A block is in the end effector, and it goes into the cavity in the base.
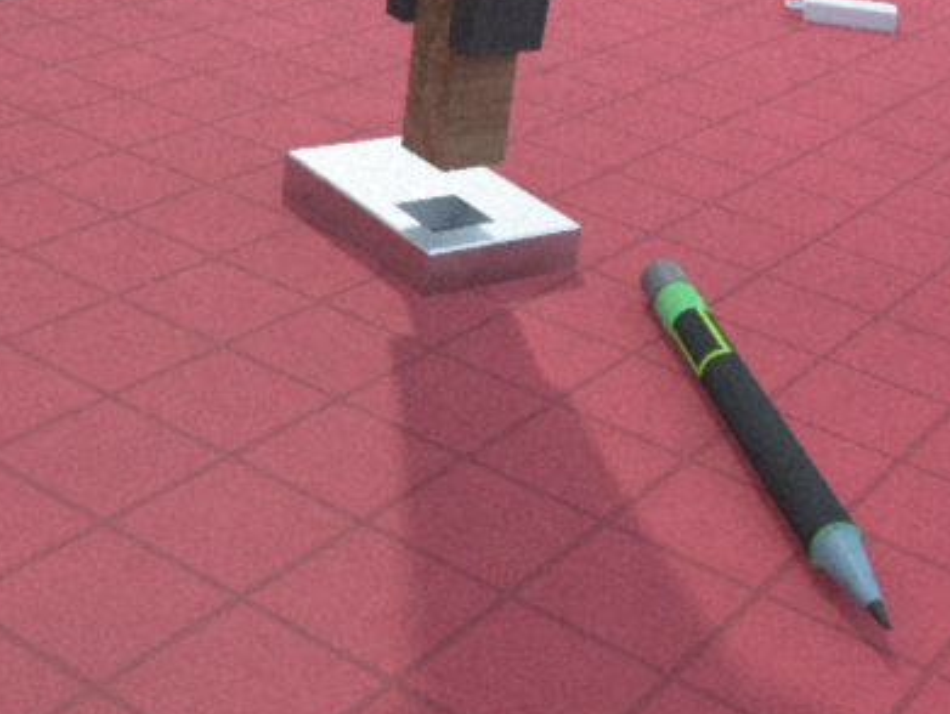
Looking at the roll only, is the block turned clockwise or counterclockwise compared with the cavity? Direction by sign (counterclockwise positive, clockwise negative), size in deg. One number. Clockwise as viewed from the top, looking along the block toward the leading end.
0
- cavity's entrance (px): (444, 212)
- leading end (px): (452, 156)
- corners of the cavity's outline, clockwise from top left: (391, 203), (454, 193), (497, 221), (433, 232)
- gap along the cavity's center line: 14.4 mm
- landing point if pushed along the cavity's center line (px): (445, 212)
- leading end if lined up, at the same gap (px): (451, 155)
